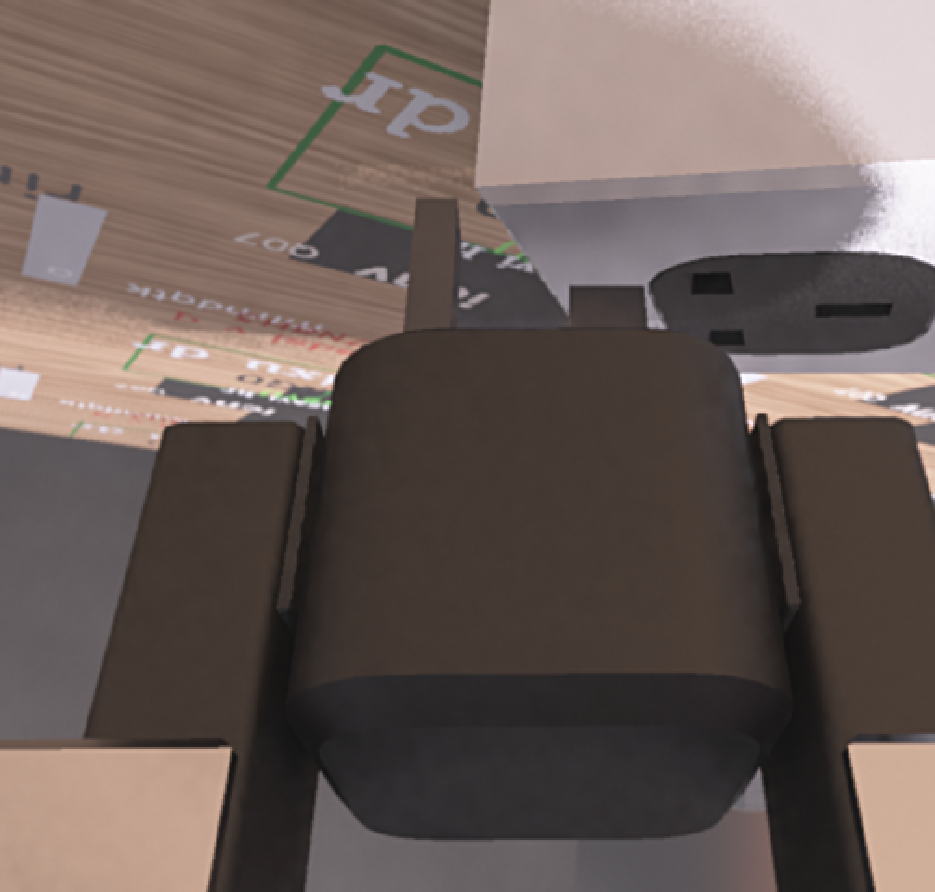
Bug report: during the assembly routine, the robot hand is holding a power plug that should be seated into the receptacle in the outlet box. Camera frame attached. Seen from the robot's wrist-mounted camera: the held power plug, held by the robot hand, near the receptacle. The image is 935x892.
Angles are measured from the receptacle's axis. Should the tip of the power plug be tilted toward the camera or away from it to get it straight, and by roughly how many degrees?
Toward the camera, 24°

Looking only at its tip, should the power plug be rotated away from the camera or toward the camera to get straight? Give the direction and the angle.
Toward the camera, 24°

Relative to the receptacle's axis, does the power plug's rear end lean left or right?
Right

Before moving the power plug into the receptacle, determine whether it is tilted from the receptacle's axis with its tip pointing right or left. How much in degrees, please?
Left, 7°

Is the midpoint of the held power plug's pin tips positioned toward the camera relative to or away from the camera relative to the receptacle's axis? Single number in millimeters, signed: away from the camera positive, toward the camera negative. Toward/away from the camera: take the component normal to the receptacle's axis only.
-24.3

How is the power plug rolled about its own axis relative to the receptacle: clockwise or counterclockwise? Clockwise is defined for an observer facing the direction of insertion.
Clockwise

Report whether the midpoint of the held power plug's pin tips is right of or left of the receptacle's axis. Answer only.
Left

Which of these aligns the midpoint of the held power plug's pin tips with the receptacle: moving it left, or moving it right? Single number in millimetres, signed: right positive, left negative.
30.0
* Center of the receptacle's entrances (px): (792, 311)
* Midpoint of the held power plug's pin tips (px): (536, 295)
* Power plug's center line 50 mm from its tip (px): (539, 759)
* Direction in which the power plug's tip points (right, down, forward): [0.00, -0.82, 0.57]
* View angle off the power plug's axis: 47°
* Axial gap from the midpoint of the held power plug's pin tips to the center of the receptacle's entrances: 7.2 mm
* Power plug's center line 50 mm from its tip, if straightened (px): (501, 776)
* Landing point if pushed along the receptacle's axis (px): (540, 232)
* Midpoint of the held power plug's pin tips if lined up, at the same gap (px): (791, 365)
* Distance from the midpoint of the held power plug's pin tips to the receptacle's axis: 38.6 mm
